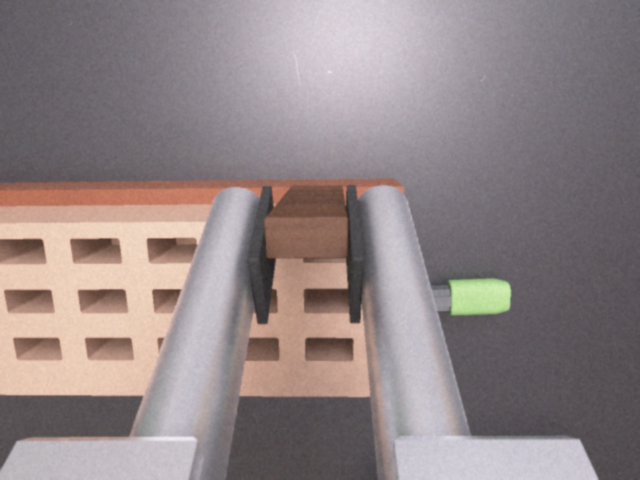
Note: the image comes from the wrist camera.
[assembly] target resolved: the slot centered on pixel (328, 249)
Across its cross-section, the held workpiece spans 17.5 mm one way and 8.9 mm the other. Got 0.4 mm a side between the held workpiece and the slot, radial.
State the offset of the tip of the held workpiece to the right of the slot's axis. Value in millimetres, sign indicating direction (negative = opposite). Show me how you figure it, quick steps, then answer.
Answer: Leading end at (316, 198), slot at (328, 249)
Gap along the axis ≈ 4.0 mm
Pushed straight in, it lands at (317, 196)
Its miss has a component of 11.0 px to the left
Scale that way ≈ 2.86 px/mm
Offset = 11.0 / 2.86 = 3.8 mm
Final answer: -3.8
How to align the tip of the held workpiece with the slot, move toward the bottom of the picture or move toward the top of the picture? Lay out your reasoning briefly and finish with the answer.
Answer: Leading end at (316, 198), slot at (328, 249)
Gap along the axis ≈ 4.0 mm
Pushed straight in, it lands at (317, 196)
Its miss has a component of 52.9 px toward the top of the picture
Scale that way ≈ 2.8 px/mm
Offset = 52.9 / 2.8 = 18.9 mm
Final answer: down
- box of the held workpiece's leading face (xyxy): [290, 185, 343, 211]
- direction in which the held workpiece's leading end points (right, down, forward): [0.03, -0.24, 0.97]
